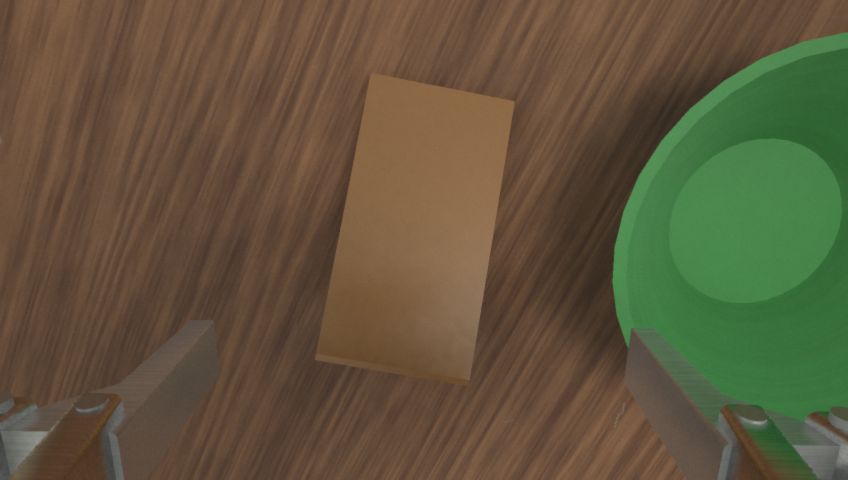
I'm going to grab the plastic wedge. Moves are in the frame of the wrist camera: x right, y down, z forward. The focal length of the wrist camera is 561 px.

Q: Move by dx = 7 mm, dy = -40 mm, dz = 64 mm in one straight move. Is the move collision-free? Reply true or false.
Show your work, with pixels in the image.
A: Path of the gripper's tip: (422, 352) to (443, 197)
Height above the table: 63 mm to -10 mm
After 27 mm, a finger hits the bowl at (614, 261).
Answer: false

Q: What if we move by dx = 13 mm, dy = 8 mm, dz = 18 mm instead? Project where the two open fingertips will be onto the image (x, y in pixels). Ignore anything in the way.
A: (293, 367) and (652, 373)
